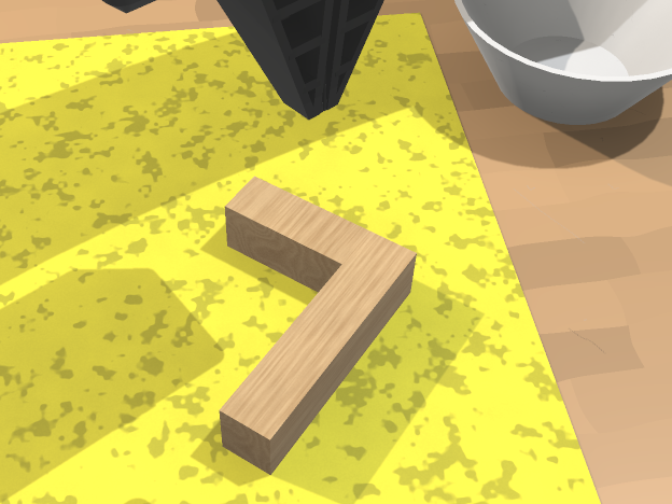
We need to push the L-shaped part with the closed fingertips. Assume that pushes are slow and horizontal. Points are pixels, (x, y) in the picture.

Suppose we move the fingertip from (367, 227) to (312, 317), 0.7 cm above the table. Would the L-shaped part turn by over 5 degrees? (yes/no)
no
